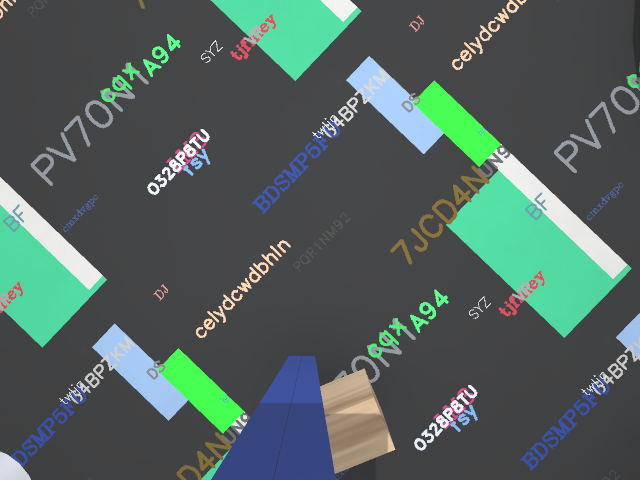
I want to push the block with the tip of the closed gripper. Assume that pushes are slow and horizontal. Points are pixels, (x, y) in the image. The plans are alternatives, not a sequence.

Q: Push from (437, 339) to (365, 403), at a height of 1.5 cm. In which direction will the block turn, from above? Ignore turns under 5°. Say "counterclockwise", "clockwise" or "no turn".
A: no turn

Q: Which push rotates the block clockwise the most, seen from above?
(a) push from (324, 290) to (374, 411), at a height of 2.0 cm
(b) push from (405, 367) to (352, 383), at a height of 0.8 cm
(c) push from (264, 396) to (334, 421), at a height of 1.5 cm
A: (a)
